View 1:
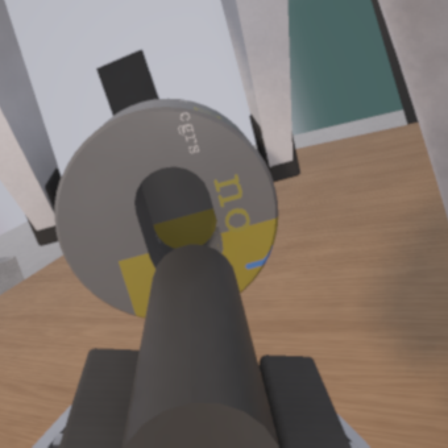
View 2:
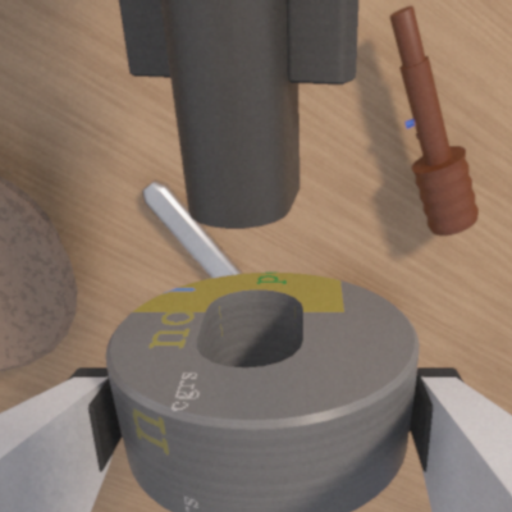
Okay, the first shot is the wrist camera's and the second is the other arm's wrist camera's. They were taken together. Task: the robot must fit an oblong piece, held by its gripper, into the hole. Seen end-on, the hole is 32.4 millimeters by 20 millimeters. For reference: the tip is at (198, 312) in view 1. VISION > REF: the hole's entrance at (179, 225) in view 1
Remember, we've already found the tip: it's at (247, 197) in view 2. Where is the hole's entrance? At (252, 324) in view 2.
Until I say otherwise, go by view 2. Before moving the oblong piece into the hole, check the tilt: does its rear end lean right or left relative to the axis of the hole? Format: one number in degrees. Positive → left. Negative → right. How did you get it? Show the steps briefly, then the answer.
Tip at (247, 197)
30 mm back along its center line: (234, 15)
If it were straight, that would be at (237, 15)
The difference has a component of 2.6 px left
At about 6.09 px/mm, that's 2.6 / 6.09 = 0.4 mm
Its rear end leans asin(0.4 / 30) = 1° that way, so its tip points right
Answer: 1
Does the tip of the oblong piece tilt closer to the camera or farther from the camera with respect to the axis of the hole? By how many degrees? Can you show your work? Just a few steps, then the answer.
If it were straight, the oblong piece would be seen about 74° from end-on
It's seen about 71° from end-on
Its rear end leans 74 - 71 = 3° closer to the camera, so its tip points farther from the camera
Answer: farther, 3 degrees
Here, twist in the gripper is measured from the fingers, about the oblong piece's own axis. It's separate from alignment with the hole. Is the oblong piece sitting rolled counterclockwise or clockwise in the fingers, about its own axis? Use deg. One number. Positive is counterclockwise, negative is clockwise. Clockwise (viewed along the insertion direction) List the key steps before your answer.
Across its tip, its midline runs from (200, 195) to (295, 199)
Square in the fingers, that would run from (203, 192) to (292, 202)
So it's rolled about 11° counterclockwise
Answer: 11
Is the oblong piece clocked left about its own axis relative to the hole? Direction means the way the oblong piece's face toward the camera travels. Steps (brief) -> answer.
Across its tip, its midline runs from (200, 195) to (295, 199)
Matched to the hole, that would run from (199, 197) to (295, 197)
So it's rolled about 8° left
Answer: yes
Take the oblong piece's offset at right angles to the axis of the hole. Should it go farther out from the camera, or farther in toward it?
Farther in toward the camera, 12.9 mm.
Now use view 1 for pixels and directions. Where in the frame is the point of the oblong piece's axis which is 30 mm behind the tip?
(202, 405)
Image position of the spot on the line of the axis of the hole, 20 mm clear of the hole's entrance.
(178, 259)
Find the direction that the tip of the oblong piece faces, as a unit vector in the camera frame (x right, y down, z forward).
[-0.02, -0.10, 0.99]
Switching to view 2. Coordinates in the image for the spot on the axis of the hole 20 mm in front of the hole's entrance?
(246, 223)
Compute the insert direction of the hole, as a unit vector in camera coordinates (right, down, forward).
[0.00, 0.83, 0.55]
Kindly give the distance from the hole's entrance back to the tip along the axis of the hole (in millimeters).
21.0 mm
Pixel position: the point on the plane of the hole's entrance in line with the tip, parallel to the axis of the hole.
(252, 296)
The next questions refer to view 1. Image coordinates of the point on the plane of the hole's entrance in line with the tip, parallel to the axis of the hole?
(195, 268)
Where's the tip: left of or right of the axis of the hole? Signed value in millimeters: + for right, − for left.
4.0
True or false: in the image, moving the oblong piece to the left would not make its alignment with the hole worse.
True
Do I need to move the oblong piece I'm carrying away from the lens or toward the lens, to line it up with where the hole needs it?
I need to move it toward the lens.
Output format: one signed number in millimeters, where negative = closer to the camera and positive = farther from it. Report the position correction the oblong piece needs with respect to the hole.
-12.3
